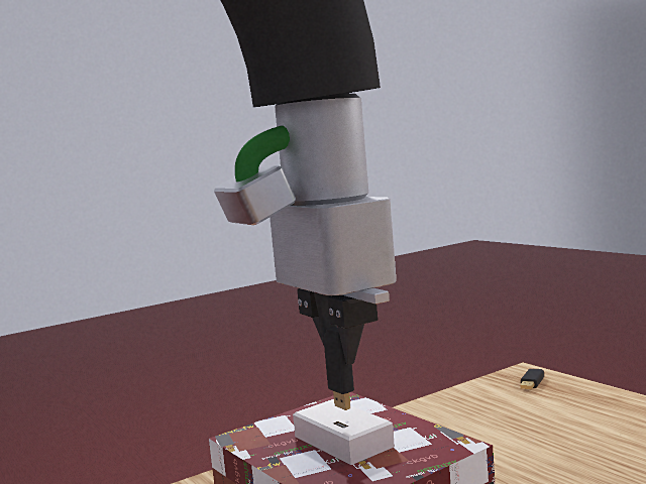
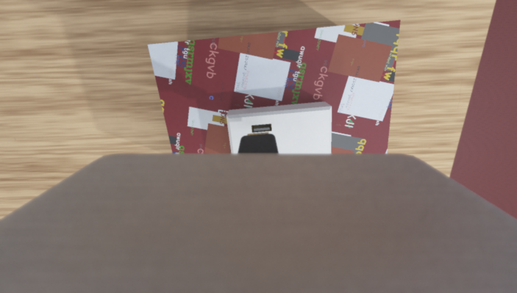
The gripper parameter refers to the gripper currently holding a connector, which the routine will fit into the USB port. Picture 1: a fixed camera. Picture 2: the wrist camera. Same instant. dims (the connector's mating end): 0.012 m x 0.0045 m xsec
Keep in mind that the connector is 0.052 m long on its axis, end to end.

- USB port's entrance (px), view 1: (340, 424)
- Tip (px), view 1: (342, 407)
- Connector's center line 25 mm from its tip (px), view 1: (339, 370)
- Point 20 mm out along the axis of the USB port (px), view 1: (338, 395)
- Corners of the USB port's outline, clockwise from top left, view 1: (332, 423), (337, 421), (349, 426), (343, 428)
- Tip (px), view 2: (258, 136)
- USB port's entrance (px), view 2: (261, 128)
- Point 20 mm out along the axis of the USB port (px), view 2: (262, 138)
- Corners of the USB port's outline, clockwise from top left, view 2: (251, 125), (271, 123), (272, 131), (251, 132)
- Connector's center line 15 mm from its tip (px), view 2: (258, 145)
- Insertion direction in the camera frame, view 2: [0.00, -0.35, 0.94]
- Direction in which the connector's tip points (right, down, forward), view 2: [0.00, -0.35, 0.94]
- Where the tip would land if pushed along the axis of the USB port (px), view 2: (258, 130)
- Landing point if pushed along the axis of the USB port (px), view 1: (344, 424)
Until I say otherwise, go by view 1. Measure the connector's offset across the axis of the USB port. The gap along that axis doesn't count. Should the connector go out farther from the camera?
Yes
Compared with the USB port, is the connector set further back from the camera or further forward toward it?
Further forward
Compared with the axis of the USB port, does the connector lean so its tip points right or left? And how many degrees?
0 degrees
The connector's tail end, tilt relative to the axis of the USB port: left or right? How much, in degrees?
0 degrees
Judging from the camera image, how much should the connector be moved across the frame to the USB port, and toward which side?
2.3 mm toward the left
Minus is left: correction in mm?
-2.3 mm
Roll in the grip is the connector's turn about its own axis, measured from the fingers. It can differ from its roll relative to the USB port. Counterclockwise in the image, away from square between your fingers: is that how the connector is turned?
Yes
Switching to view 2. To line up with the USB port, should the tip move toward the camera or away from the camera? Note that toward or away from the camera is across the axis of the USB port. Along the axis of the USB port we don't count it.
Toward
